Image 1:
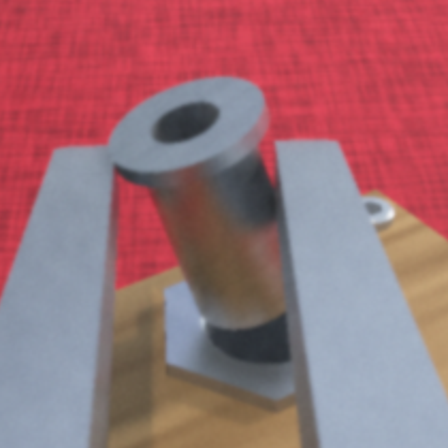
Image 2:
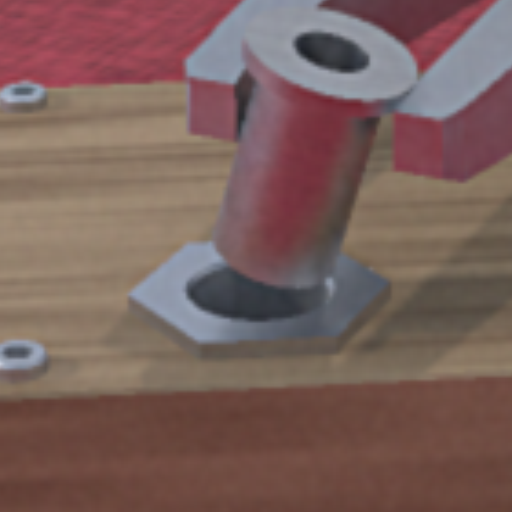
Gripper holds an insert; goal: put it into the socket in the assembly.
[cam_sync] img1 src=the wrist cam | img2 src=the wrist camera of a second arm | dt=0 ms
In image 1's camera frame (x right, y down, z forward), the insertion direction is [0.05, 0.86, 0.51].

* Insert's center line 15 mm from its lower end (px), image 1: (209, 184)
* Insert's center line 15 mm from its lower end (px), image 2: (310, 123)
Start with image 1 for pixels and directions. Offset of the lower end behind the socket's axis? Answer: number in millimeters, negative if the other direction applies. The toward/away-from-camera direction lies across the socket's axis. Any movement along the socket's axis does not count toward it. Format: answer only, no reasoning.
0
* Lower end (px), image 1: (250, 290)
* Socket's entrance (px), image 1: (265, 320)
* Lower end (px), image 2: (274, 250)
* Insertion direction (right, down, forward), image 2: [0.04, 0.96, 0.29]
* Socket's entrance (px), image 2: (259, 287)
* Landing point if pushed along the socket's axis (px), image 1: (250, 321)
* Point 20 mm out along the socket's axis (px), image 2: (254, 102)
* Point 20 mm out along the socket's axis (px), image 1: (266, 173)
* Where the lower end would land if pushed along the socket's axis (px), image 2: (275, 290)
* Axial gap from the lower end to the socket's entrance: 4 mm
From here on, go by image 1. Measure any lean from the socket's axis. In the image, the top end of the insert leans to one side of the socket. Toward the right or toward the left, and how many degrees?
Toward the left, 17.0°
